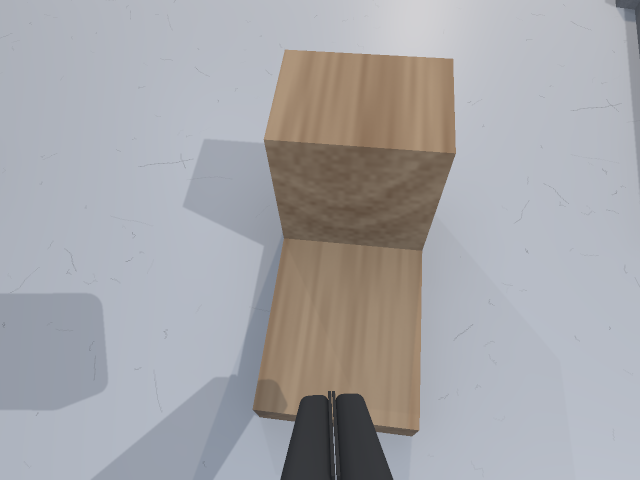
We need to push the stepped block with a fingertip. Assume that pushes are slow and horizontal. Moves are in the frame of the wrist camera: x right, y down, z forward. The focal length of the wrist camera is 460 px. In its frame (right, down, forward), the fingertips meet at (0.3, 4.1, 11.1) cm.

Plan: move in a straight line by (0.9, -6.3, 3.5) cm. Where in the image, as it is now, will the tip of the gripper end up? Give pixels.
(356, 169)

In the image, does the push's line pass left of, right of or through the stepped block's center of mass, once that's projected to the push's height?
Through it

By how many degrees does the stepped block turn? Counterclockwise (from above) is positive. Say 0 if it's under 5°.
0
